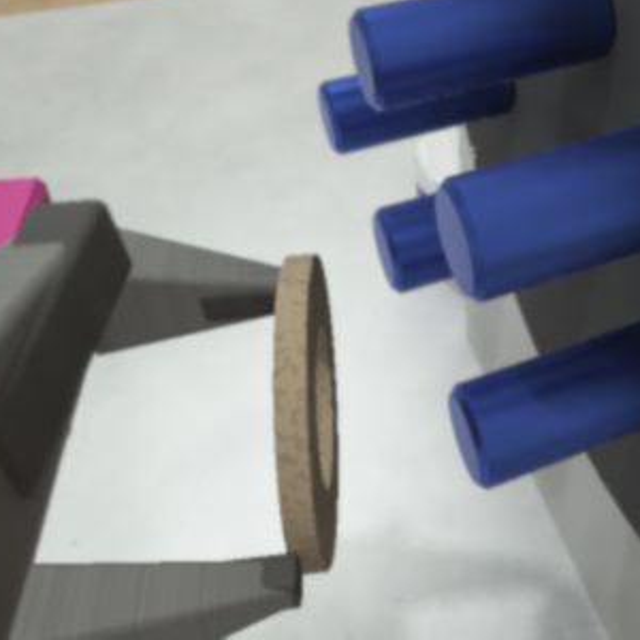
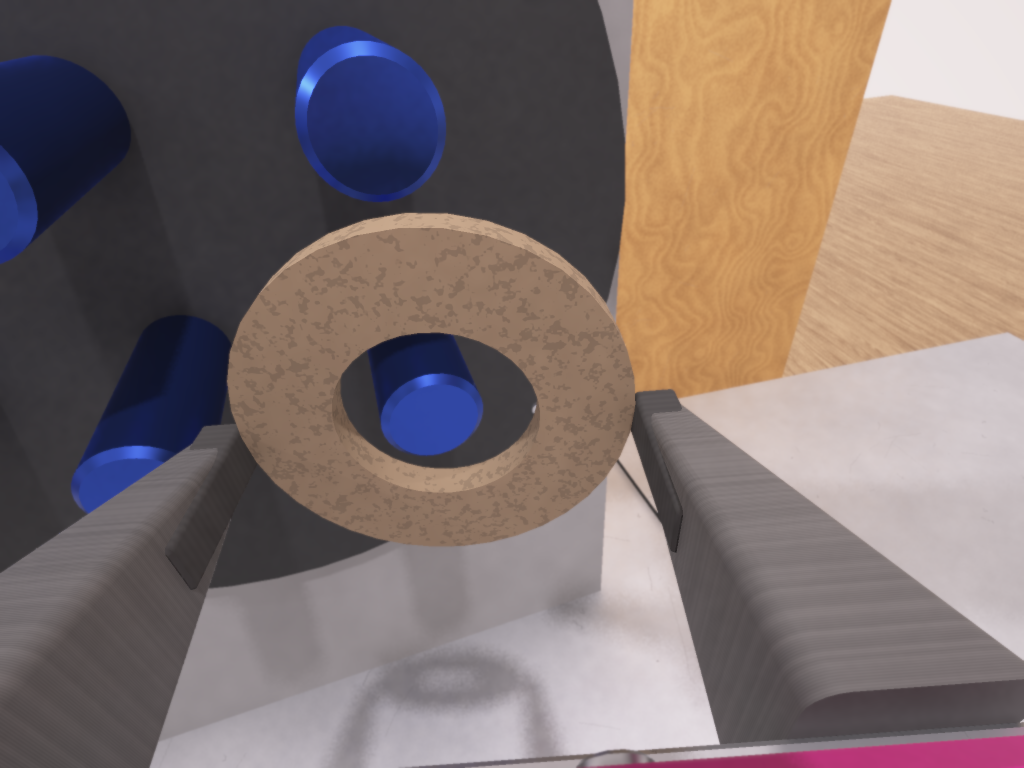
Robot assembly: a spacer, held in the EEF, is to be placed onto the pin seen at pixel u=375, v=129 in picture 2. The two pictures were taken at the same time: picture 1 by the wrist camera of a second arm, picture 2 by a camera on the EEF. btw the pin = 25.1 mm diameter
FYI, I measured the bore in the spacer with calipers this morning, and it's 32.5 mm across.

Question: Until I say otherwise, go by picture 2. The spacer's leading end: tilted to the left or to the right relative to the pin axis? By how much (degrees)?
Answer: Right, 15°
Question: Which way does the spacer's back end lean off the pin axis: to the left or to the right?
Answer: Left
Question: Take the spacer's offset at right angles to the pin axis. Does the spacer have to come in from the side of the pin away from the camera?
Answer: Yes
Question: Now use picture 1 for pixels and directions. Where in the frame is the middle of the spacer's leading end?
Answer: (324, 405)
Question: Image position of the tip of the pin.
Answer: (453, 242)
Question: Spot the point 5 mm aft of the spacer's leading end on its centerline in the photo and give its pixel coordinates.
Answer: (300, 408)
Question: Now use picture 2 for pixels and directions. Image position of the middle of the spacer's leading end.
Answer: (440, 398)
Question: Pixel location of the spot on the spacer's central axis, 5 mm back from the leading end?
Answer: (437, 417)
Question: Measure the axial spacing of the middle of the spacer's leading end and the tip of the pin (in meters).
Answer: 0.0292 m
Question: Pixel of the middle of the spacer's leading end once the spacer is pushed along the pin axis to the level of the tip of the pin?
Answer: (412, 318)
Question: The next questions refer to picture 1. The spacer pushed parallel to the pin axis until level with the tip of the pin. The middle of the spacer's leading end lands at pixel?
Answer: (459, 360)
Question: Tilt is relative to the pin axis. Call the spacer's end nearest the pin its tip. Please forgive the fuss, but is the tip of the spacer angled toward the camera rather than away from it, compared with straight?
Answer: Yes
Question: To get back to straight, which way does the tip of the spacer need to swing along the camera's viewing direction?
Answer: Away from the camera
